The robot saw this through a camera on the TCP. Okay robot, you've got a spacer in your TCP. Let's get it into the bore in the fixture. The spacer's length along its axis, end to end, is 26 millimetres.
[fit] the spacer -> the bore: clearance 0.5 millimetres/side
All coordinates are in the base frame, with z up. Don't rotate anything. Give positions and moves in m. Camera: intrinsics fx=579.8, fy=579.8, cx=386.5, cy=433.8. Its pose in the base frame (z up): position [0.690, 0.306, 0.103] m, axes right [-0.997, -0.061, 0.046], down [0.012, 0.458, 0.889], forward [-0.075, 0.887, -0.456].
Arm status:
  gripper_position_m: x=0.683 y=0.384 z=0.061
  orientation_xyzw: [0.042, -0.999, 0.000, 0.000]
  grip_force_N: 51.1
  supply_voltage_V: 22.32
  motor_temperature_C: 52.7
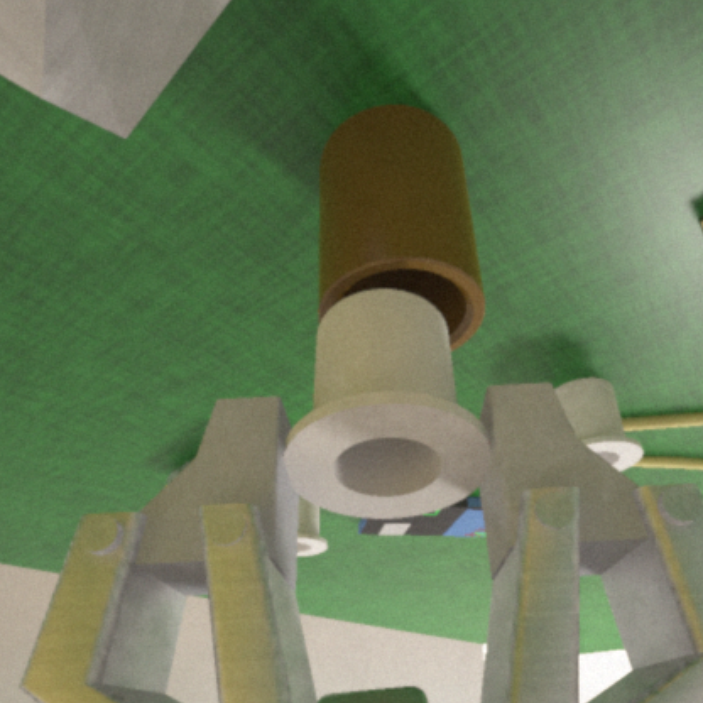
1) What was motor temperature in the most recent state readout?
52.7 C
